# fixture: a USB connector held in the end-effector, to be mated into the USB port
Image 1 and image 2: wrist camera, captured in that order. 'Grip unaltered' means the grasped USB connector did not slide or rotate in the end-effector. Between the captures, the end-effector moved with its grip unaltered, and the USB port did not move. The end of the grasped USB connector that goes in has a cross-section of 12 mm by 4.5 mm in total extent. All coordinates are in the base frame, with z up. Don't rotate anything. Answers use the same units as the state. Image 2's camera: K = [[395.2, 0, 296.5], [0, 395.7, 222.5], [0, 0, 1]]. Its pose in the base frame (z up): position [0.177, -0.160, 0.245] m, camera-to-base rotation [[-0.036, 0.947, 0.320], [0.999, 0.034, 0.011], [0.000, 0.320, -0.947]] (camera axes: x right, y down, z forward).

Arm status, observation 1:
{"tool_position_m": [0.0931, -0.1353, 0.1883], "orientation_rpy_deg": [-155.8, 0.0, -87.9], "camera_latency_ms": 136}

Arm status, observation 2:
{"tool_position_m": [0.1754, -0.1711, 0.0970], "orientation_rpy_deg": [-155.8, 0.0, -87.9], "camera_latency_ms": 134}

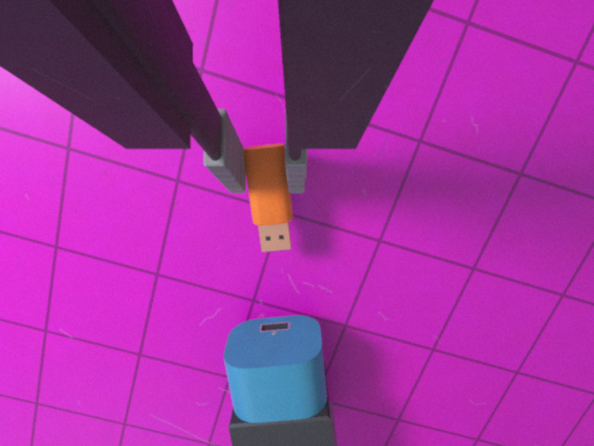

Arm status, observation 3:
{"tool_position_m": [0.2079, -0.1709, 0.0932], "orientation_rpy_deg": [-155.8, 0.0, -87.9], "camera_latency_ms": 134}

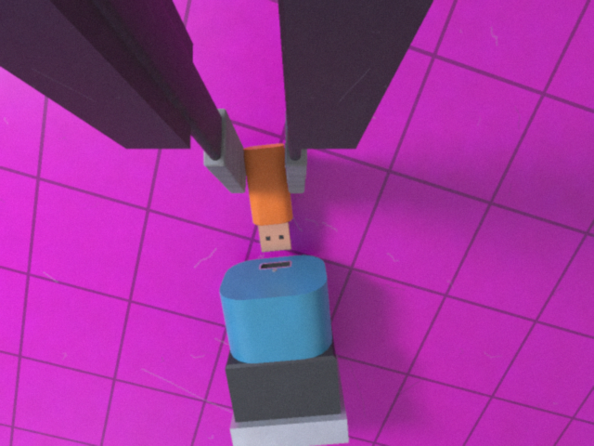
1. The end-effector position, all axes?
[0.2079, -0.1709, 0.0932]
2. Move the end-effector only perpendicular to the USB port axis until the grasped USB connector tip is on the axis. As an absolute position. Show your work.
Now at [0.2079, -0.1709, 0.0932]
Move by [0.0002, -0.0017, -0.0025]
x: 0.2079 + 0.0002 = 0.2081
y: -0.1709 - 0.0017 = -0.1726
z: 0.0932 - 0.0025 = 0.0907
Answer: [0.2081, -0.1726, 0.0907]
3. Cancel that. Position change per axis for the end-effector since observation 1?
[0.1148, -0.0356, -0.0951]
